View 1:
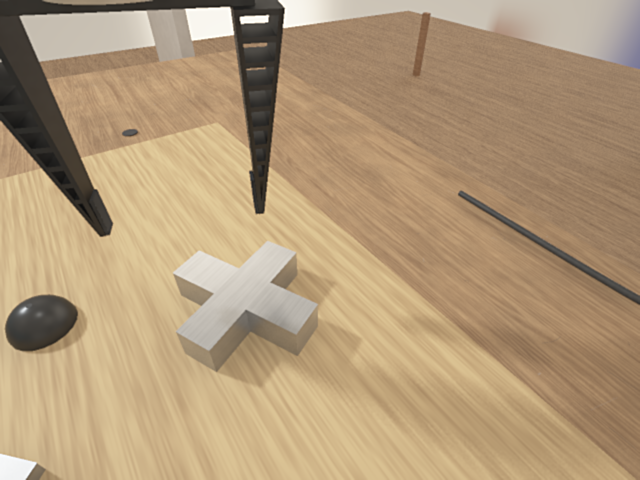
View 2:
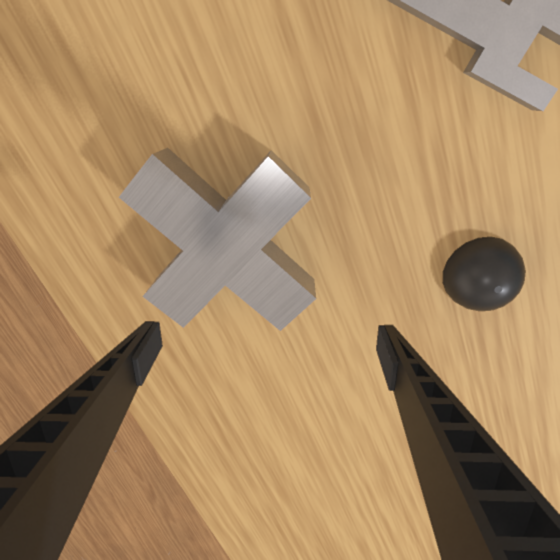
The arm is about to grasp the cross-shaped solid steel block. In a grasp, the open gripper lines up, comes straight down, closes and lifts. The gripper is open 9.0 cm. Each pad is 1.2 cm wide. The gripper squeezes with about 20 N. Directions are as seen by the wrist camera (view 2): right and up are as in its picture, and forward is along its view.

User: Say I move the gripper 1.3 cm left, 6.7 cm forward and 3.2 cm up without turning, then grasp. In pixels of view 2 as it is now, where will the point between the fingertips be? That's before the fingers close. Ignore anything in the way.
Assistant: (248, 264)

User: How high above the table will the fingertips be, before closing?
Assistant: 1.1 cm

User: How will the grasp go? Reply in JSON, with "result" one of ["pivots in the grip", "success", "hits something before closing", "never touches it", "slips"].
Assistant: {"result": "hits something before closing"}
